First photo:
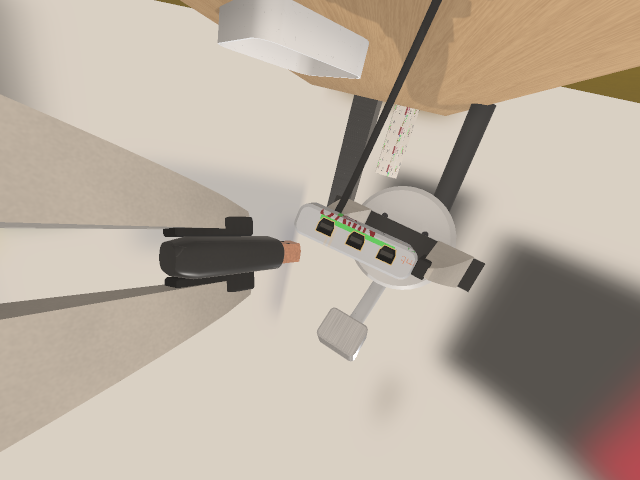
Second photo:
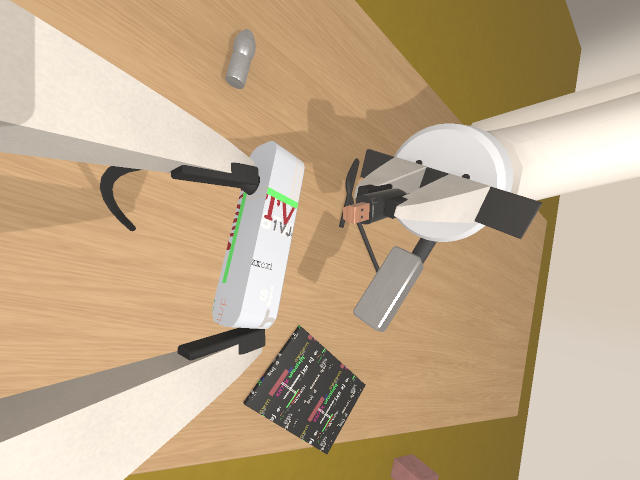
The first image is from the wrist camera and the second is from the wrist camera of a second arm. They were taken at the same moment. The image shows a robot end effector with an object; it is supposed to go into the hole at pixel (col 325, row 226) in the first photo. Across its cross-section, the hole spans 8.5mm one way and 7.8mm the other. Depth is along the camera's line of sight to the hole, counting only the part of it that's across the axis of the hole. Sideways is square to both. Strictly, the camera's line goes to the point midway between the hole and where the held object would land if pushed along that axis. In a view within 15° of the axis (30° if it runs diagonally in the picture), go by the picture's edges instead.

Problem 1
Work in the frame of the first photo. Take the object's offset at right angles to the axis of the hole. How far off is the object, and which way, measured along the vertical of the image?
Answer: 6.2 mm toward the bottom

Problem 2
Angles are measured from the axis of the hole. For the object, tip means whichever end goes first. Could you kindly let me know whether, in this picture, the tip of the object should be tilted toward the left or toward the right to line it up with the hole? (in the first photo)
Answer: The tip should be tilted toward the left.

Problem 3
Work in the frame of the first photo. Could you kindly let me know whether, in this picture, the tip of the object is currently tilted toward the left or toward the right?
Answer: The tip is tilted toward the right.

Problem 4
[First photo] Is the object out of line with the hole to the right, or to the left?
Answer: left

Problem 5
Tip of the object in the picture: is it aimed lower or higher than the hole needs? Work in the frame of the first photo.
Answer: lower

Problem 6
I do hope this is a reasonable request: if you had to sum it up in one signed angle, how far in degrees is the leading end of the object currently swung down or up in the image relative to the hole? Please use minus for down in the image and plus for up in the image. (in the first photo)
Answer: -7°

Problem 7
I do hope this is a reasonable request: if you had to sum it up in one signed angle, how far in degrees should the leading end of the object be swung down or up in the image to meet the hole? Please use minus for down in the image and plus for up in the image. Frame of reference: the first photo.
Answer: +7°

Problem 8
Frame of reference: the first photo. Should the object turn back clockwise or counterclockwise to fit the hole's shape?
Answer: clockwise
